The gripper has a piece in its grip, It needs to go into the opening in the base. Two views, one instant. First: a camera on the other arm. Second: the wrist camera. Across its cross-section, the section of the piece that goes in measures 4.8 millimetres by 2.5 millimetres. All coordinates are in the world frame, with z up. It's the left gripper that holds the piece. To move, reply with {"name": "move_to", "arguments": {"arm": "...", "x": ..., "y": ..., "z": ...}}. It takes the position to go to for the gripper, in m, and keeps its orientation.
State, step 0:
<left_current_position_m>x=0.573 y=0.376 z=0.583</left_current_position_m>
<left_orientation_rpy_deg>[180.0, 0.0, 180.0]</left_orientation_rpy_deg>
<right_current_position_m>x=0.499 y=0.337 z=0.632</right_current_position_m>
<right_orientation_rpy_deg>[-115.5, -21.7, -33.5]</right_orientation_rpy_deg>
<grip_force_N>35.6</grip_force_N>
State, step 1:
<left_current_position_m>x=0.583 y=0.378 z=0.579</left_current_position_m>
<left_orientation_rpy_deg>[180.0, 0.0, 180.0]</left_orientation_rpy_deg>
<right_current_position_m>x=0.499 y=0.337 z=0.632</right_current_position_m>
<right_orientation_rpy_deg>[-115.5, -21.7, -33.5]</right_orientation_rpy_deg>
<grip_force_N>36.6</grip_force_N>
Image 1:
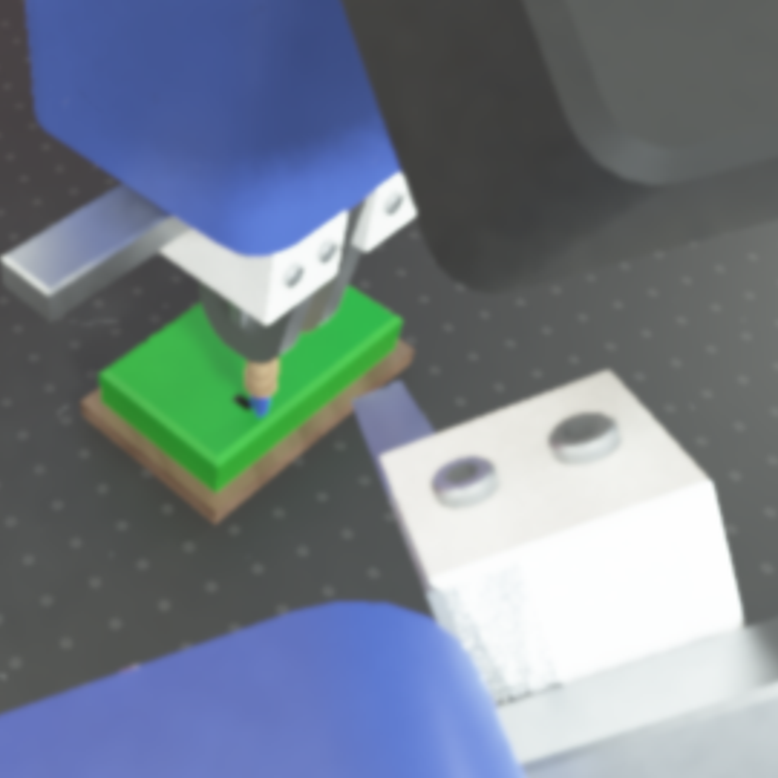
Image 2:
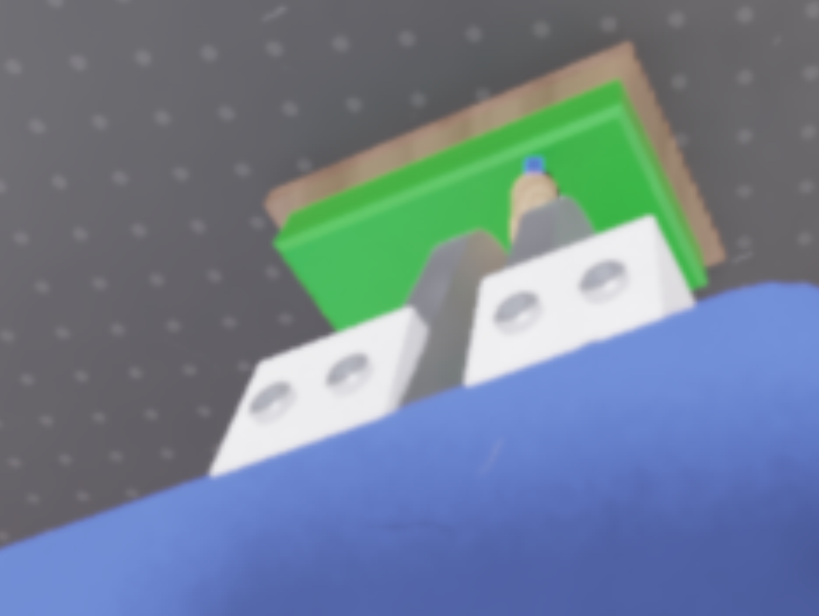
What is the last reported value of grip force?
36.6 N

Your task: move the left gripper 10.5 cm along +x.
{"name": "move_to", "arguments": {"arm": "left", "x": 0.688, "y": 0.378, "z": 0.579}}

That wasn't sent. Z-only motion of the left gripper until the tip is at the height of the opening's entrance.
{"name": "move_to", "arguments": {"arm": "left", "x": 0.583, "y": 0.378, "z": 0.579}}
